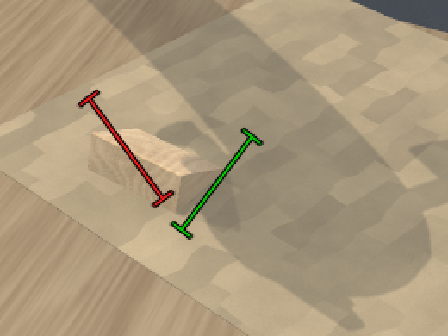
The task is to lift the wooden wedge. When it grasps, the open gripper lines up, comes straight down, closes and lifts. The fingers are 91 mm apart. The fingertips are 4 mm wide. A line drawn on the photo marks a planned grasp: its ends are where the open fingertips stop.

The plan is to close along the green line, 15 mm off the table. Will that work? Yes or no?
No
